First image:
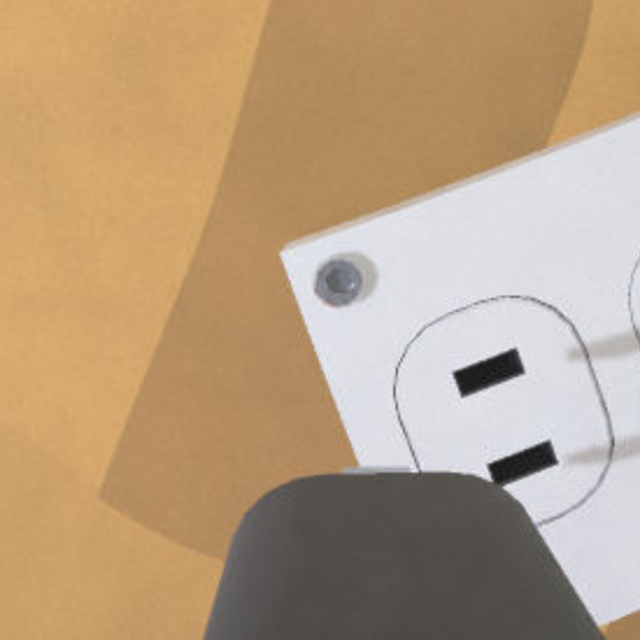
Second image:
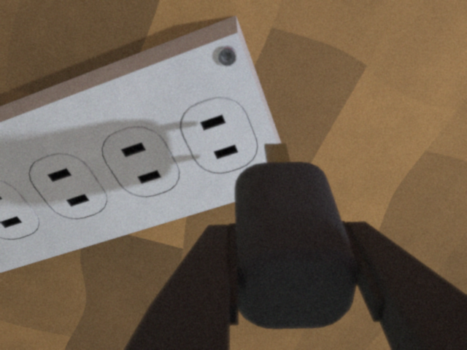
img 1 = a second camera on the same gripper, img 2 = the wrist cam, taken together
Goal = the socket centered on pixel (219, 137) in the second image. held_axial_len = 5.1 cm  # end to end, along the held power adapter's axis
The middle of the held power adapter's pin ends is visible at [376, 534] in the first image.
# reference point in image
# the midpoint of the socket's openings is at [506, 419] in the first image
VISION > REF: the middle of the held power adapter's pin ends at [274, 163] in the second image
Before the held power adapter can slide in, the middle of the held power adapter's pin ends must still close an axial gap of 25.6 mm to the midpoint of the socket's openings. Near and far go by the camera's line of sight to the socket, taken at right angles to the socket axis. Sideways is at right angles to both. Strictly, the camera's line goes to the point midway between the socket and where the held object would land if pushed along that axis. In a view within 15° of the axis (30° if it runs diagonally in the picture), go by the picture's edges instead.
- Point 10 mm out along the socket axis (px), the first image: [521, 439]
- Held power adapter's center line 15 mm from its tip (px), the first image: [384, 594]
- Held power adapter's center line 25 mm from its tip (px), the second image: [283, 216]
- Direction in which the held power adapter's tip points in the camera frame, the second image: [-0.02, -0.56, 0.83]
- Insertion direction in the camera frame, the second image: [-0.02, -0.56, 0.83]
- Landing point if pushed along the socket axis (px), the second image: [267, 124]
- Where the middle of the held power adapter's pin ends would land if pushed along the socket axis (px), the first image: [367, 462]
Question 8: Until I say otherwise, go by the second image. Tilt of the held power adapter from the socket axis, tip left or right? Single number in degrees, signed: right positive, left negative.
0
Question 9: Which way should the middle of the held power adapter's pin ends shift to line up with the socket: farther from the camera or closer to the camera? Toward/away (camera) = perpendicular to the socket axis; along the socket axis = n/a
Farther
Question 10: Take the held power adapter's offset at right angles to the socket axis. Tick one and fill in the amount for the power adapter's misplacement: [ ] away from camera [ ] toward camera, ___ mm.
Toward camera, 3.9 mm
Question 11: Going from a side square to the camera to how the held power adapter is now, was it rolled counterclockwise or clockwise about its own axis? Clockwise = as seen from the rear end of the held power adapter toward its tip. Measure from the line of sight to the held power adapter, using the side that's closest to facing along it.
Clockwise
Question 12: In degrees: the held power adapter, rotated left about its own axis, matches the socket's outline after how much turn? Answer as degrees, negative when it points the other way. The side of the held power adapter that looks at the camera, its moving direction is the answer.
+19
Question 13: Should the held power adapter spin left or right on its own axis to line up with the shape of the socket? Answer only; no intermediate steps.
Left
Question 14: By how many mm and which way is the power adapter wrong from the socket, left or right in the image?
17.1 mm right
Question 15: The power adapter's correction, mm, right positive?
-17.1 mm
